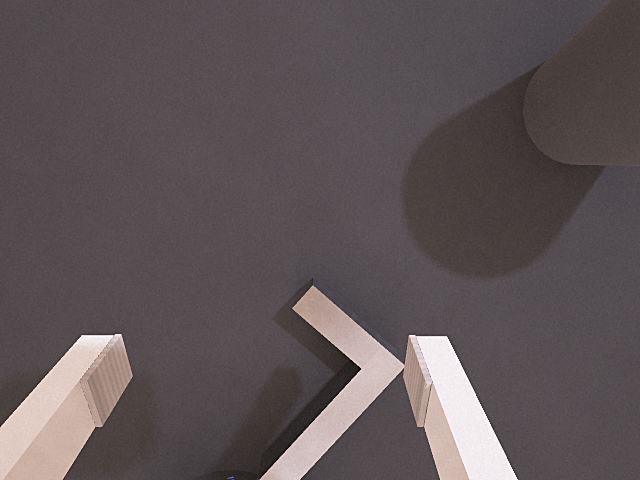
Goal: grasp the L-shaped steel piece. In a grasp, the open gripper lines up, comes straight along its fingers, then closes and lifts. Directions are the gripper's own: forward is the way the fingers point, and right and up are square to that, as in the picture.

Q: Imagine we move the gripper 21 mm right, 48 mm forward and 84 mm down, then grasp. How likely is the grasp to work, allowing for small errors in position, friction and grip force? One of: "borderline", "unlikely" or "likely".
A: likely

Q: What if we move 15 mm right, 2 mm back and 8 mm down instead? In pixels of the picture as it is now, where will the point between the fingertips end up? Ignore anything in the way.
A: [314, 378]

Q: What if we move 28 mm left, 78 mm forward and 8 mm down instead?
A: [230, 260]
